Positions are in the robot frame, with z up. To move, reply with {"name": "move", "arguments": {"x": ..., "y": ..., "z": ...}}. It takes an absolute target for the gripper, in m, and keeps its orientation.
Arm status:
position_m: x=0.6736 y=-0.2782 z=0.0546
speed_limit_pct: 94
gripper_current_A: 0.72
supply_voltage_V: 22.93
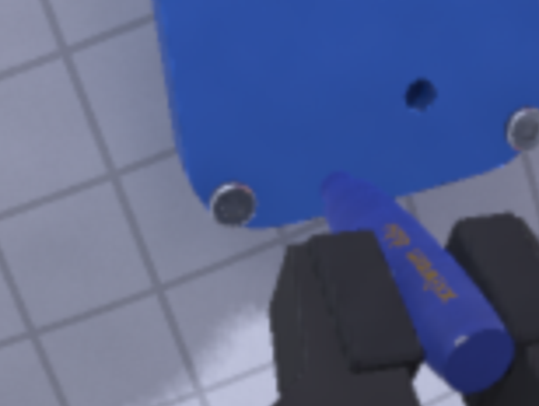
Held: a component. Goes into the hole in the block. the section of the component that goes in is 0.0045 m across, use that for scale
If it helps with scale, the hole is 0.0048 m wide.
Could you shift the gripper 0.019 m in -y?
{"name": "move", "arguments": {"x": 0.6736, "y": -0.2972, "z": 0.0546}}
